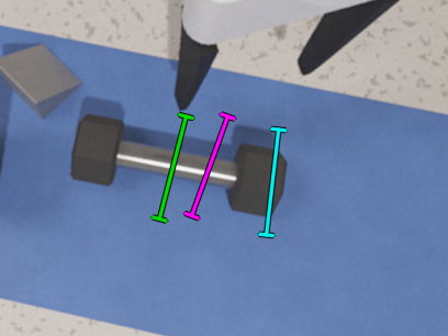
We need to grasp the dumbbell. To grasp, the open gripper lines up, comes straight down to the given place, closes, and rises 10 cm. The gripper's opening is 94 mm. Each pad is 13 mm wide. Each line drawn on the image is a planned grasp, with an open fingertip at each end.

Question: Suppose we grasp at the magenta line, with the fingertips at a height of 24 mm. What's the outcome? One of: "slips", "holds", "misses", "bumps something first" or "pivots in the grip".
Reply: pivots in the grip
